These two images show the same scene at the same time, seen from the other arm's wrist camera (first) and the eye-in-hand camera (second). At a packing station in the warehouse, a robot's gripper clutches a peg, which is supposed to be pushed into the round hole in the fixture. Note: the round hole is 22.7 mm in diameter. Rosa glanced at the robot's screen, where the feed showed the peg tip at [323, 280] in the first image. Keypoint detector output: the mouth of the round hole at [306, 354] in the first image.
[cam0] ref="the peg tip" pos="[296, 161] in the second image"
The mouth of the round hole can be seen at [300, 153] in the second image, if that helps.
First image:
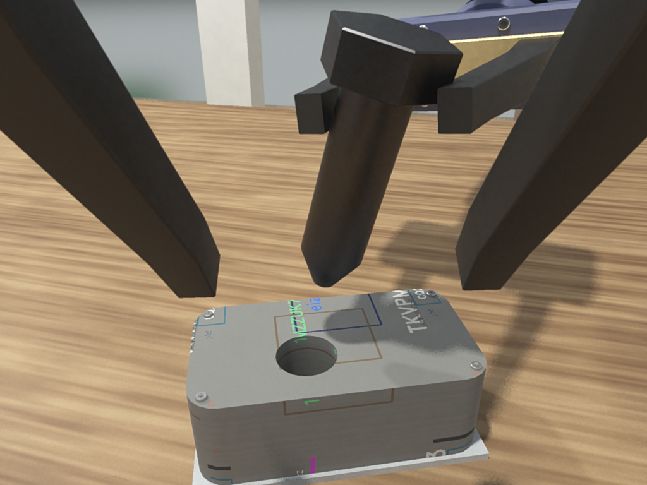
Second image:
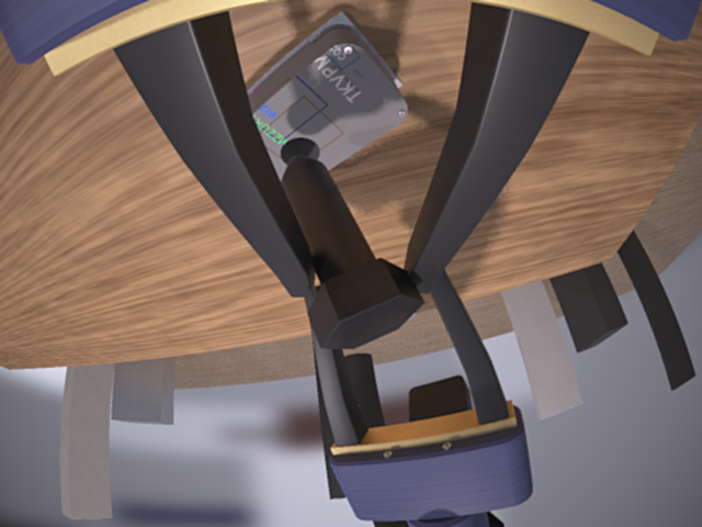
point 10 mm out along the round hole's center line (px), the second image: [300, 164]
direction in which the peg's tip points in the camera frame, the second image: [-0.38, -0.79, 0.49]
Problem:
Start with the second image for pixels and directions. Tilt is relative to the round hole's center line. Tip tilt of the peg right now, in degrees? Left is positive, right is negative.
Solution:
+15.1°
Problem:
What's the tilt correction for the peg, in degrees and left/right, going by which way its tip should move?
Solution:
15.1° right
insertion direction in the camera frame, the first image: [0.01, 0.89, 0.46]
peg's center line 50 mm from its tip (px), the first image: [358, 158]
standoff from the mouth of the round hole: 24 mm
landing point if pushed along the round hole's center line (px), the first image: [323, 333]
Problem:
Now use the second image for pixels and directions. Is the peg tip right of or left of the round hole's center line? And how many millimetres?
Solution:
left, 2 mm
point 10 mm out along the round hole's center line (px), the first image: [306, 332]
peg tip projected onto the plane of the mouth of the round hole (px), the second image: [296, 133]
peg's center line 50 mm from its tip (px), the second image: [333, 239]
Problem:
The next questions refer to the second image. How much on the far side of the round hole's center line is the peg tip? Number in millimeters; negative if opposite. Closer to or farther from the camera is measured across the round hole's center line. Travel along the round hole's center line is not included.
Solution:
-14
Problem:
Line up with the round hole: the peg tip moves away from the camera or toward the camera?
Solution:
away
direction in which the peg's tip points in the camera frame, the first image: [-0.22, 0.80, 0.56]
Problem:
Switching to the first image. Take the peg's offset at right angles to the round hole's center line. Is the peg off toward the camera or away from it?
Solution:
away
